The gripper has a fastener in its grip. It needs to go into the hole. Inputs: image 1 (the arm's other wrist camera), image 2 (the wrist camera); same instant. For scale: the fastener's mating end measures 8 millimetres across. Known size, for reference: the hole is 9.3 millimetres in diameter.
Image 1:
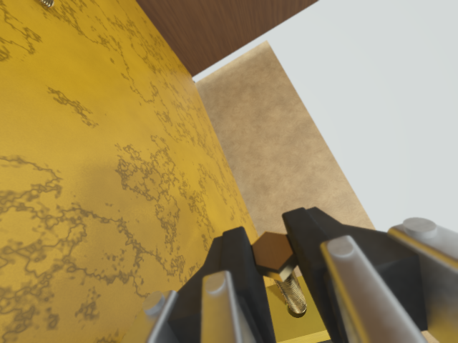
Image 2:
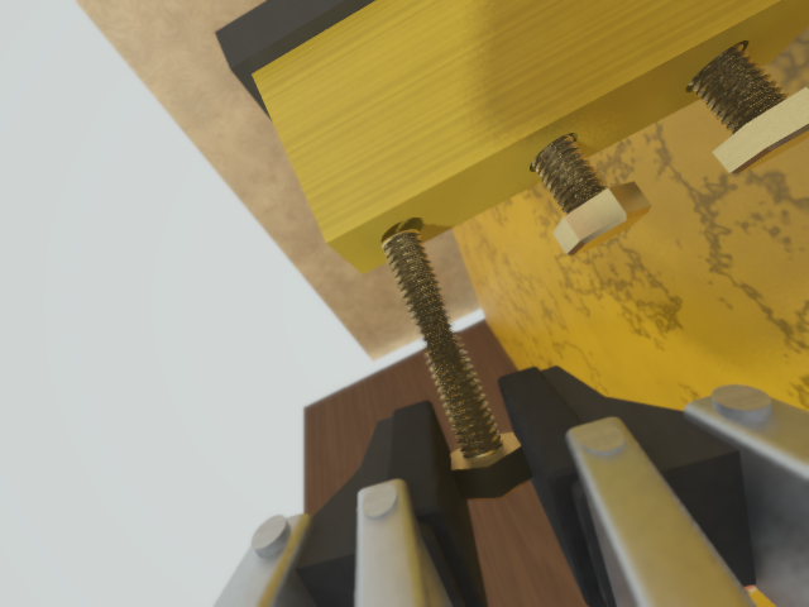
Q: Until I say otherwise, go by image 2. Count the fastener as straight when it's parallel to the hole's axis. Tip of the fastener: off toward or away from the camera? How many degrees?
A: Toward, 6°

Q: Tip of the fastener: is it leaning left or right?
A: Right.

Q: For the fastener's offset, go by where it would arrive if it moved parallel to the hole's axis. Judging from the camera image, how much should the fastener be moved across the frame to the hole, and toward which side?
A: 1.0 mm toward the right

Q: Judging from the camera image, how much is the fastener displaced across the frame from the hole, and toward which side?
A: 1.0 mm toward the left
